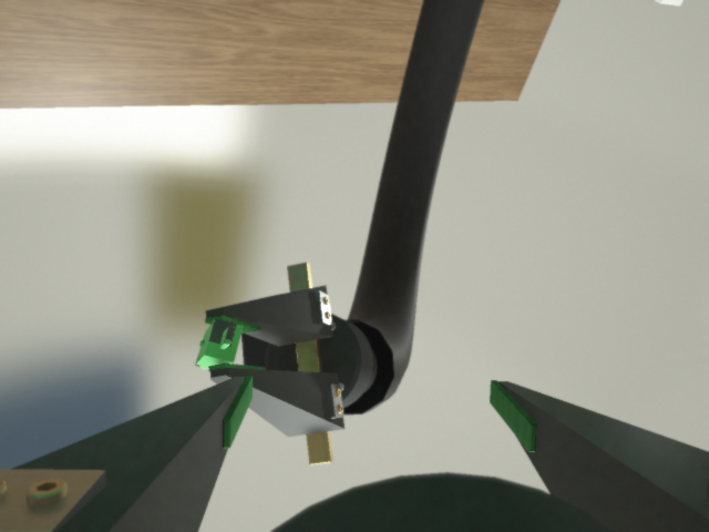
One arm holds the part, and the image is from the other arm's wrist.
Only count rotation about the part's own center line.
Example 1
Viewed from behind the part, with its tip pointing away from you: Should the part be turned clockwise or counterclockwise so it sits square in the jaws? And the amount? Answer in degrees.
Clockwise, 20 degrees
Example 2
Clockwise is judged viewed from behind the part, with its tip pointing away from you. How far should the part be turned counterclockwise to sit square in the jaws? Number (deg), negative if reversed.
-20
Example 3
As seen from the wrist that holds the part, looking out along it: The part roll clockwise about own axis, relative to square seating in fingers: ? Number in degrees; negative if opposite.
-20
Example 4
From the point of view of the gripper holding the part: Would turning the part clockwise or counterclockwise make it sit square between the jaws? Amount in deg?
Clockwise, 20 degrees
